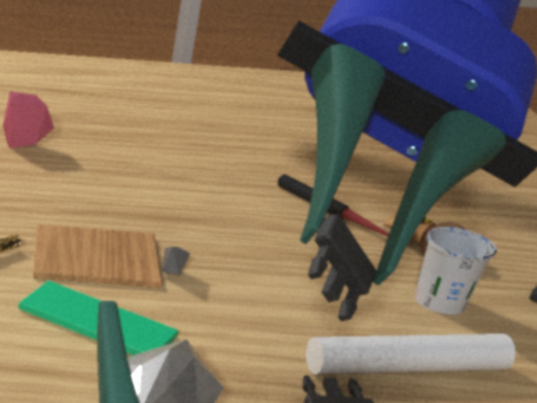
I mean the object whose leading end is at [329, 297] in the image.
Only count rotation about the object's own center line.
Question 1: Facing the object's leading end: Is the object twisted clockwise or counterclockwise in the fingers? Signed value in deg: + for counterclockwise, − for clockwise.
-30.4
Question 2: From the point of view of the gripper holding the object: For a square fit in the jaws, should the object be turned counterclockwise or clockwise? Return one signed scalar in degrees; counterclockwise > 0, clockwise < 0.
-30.4
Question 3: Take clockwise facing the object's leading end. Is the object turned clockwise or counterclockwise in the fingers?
Clockwise
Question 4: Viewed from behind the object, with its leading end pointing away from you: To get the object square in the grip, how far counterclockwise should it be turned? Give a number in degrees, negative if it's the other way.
-30.4
